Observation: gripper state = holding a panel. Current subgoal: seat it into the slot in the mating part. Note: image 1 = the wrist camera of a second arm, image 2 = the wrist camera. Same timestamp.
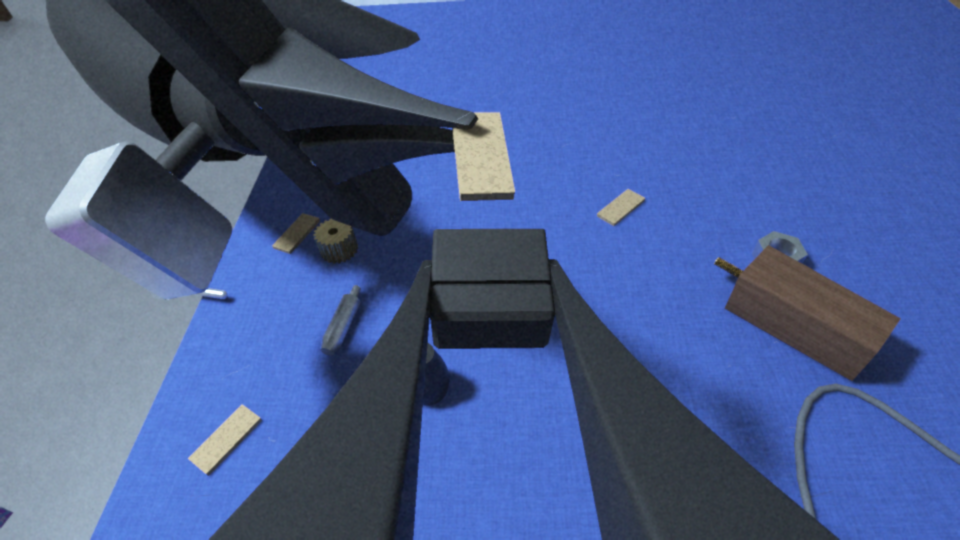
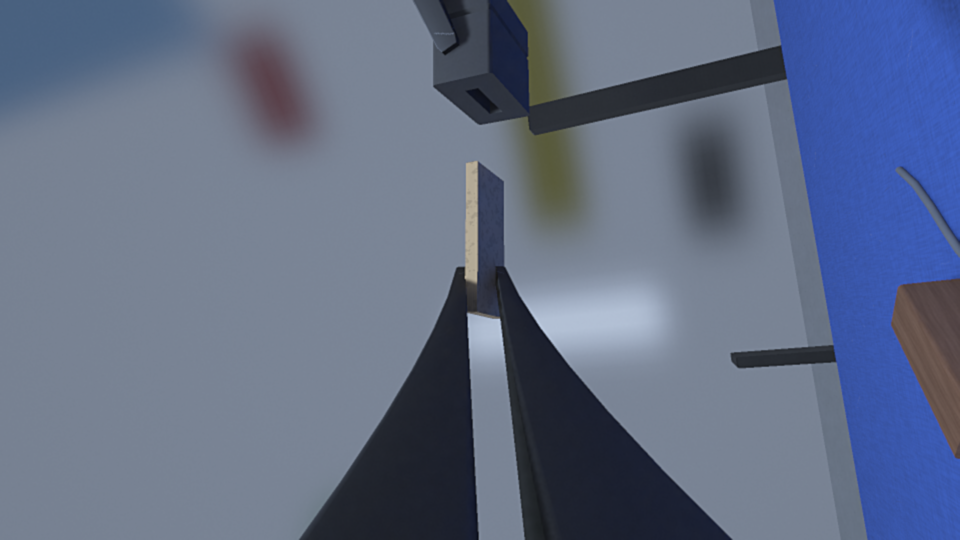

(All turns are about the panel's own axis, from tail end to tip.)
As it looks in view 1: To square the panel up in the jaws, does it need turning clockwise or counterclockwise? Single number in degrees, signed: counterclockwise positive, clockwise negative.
29
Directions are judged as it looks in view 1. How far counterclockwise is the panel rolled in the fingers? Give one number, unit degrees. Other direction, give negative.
-29
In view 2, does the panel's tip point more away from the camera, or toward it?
away
